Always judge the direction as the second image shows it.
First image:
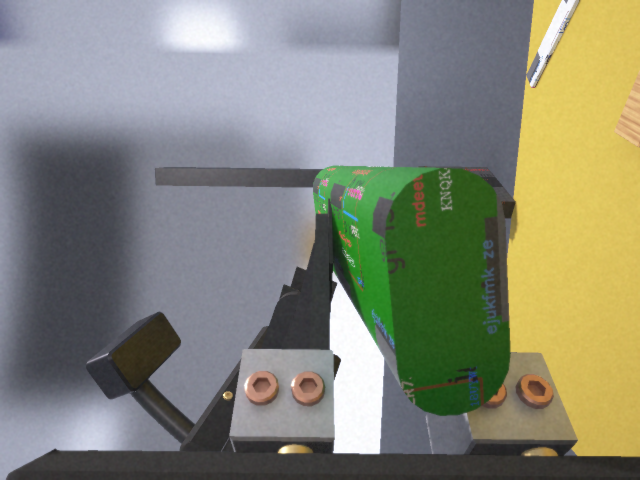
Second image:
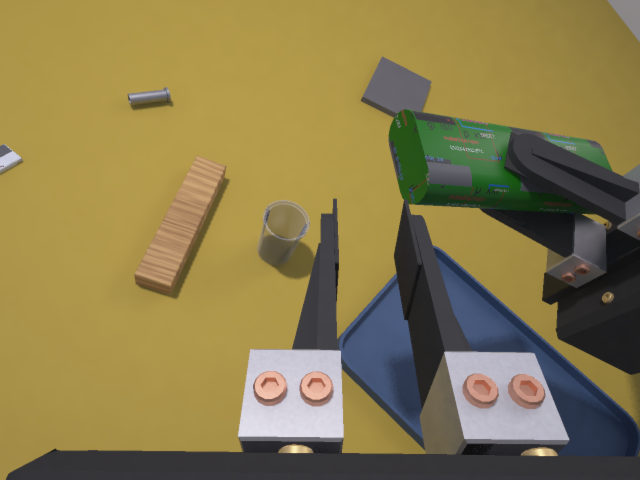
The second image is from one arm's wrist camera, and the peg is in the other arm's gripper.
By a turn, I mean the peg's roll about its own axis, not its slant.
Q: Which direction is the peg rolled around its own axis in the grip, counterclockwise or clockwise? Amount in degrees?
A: clockwise, 8°

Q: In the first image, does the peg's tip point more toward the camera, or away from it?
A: away

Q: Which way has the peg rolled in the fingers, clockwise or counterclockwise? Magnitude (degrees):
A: clockwise, 8°
